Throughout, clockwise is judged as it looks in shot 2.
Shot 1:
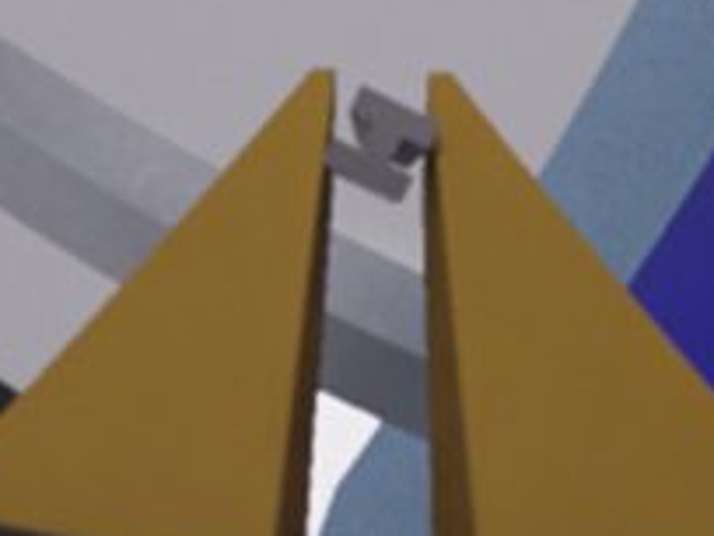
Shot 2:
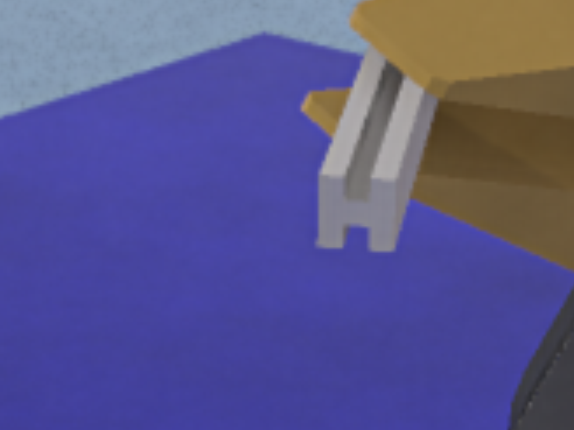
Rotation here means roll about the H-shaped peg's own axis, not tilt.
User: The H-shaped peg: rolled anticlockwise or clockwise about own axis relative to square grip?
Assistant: anticlockwise
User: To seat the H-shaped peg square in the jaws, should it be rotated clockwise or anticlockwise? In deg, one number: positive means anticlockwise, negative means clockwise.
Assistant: -26
